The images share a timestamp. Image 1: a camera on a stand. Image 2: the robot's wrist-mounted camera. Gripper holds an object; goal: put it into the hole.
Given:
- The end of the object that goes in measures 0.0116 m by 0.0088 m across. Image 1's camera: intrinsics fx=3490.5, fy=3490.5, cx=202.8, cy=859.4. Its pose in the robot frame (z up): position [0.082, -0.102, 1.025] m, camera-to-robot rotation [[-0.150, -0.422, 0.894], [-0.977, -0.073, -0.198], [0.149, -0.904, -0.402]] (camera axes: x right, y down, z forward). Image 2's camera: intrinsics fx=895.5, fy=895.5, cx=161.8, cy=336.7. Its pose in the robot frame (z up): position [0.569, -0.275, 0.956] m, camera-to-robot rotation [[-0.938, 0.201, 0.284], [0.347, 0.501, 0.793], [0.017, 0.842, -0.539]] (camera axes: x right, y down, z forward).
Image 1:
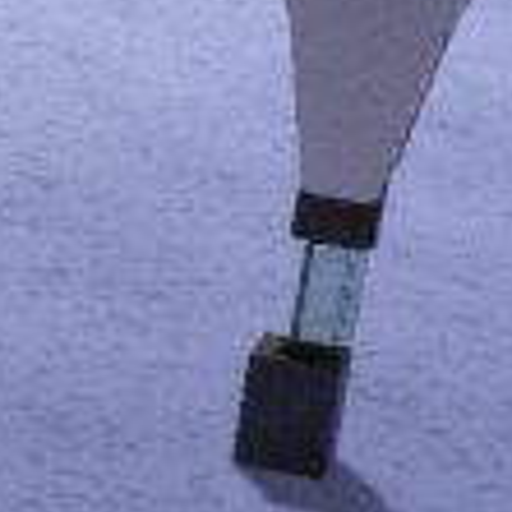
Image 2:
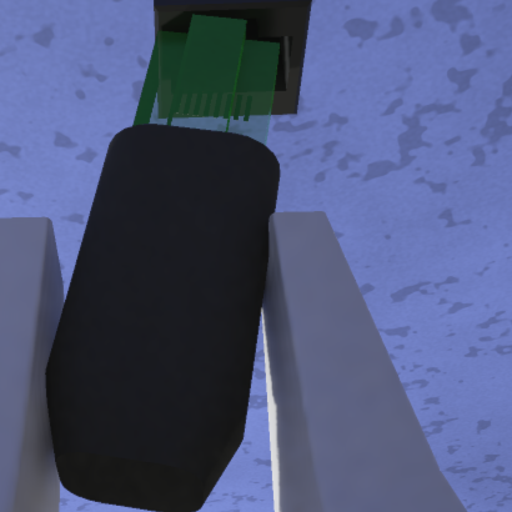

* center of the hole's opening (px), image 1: (302, 350)
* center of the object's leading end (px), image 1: (314, 342)
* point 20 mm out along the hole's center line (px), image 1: (323, 221)
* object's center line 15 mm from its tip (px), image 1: (332, 243)
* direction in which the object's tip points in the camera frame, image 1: [-0.18, 0.96, 0.22]
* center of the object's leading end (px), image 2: (217, 62)
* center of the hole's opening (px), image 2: (230, 66)
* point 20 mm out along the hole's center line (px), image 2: (243, 221)
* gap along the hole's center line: 1.2 mm
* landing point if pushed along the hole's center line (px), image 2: (216, 54)
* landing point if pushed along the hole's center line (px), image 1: (313, 350)

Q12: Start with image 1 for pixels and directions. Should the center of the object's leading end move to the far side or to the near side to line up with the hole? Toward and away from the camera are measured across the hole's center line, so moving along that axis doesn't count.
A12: near side

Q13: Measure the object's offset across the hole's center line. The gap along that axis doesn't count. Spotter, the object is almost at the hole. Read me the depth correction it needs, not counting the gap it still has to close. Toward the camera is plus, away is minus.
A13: +1.2 mm

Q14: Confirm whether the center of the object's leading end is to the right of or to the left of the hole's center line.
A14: right

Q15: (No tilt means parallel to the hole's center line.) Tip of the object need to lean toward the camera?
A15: No

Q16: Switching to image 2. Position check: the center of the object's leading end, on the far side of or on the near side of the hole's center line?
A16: near side
